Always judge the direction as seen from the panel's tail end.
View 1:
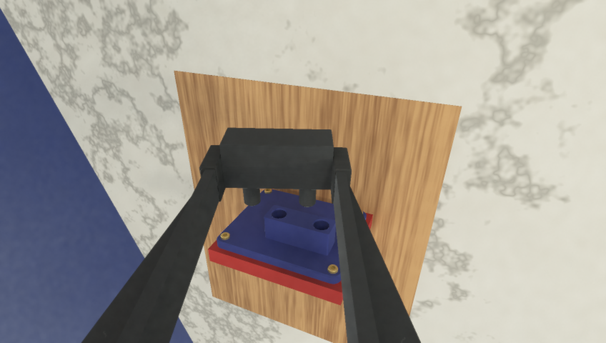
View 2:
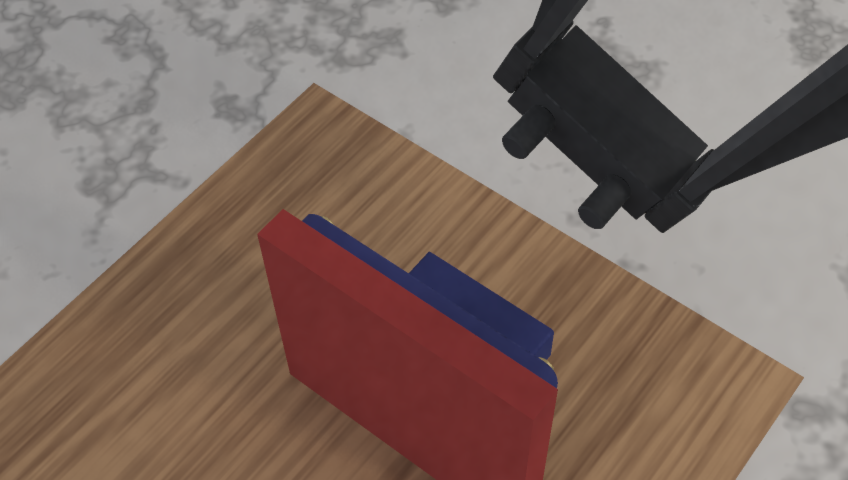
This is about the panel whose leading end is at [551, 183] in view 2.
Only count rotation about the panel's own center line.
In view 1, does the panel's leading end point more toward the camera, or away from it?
Away

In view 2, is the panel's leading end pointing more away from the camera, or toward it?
Toward

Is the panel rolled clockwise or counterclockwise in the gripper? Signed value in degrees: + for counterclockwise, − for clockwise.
0.0
